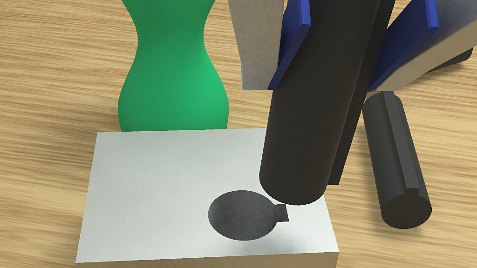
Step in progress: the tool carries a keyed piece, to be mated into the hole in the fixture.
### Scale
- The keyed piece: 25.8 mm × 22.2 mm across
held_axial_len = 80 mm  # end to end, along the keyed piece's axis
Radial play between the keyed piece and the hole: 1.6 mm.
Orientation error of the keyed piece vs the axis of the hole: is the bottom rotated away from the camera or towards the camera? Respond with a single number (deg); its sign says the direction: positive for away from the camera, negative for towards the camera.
6
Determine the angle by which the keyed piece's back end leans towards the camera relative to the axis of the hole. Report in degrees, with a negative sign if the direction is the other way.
6
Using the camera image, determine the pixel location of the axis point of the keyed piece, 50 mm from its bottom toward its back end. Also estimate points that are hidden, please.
[320, 55]
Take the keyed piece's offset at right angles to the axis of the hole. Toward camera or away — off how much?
7 mm toward the camera.
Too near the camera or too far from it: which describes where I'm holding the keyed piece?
Too near the camera.
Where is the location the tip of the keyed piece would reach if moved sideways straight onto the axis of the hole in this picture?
[245, 161]
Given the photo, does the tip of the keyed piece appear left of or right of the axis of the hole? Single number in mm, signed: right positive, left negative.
16
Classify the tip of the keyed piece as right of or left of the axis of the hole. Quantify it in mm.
Right, 16 mm
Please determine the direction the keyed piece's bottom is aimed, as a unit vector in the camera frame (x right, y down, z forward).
[-0.08, 0.71, 0.70]
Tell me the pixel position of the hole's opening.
[242, 214]
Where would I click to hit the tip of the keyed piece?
[292, 178]
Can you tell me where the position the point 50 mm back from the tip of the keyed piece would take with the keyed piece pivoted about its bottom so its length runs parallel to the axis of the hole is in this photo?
[308, 43]
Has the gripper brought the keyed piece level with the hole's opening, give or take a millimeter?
No
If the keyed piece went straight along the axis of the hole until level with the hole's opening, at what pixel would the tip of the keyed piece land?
[286, 231]
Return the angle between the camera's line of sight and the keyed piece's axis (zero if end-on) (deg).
42 degrees
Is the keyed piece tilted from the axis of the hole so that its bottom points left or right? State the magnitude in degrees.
Left, 4 degrees
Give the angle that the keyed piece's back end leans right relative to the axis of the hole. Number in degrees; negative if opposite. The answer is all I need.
4
